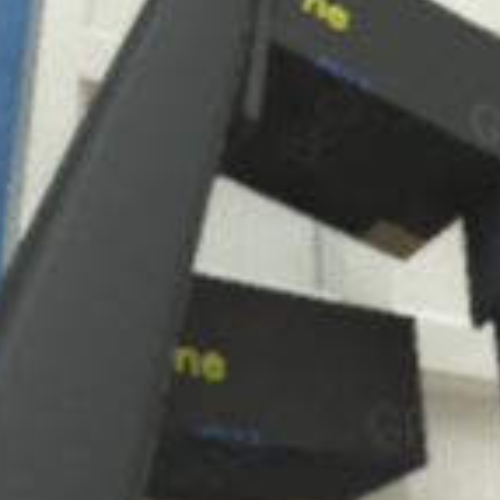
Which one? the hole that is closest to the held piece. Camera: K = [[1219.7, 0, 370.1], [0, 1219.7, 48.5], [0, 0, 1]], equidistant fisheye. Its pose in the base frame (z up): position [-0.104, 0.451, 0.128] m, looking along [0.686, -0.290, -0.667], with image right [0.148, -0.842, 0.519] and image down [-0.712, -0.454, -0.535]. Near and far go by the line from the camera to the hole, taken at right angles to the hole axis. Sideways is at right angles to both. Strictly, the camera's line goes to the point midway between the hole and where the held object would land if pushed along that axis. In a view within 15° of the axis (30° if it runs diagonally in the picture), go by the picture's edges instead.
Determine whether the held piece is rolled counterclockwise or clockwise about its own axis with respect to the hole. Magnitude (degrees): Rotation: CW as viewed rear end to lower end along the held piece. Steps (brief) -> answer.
Across its lower end, its midline runs from (190, 96) to (412, 206)
Matched to the hole, that would run from (186, 122) to (412, 181)
So it's rolled about 14° clockwise
So: 14° clockwise

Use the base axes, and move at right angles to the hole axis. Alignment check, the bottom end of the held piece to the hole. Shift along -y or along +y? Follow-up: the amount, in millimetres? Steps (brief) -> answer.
Move right ≈ -4.9 mm, along [-0.40, -0.92, 0.00]
Move to the far side ≈ -4.1 mm, along [0.92, -0.40, 0.00]
y: -4.9 × -0.92 + -4.1 × -0.4 = 6.1 mm
So: 6.1 mm +y

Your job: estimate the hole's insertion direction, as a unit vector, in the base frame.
[0.00, 0.00, -1.00]

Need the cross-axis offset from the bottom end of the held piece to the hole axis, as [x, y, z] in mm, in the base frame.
[-1.8, 6.1, 0.0]

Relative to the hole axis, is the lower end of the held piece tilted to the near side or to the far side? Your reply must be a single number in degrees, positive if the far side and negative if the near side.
0

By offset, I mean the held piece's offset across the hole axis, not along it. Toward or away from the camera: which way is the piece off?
Away from the camera

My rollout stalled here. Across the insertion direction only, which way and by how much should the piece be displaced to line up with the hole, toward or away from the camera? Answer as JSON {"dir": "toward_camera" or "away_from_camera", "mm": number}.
{"dir": "toward_camera", "mm": 4.1}

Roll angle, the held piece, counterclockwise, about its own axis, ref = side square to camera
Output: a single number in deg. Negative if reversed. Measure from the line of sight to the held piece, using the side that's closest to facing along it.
25
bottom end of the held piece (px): (304, 153)
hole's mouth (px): (211, 190)
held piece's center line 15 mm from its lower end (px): (368, 89)
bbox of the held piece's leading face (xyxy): [172, 43, 420, 263]
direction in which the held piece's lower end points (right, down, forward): [-0.52, 0.54, 0.66]
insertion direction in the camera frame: [-0.52, 0.53, 0.67]
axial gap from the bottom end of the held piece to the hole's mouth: 12.6 mm
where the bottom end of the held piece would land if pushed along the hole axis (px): (257, 199)
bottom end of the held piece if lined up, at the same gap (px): (257, 142)
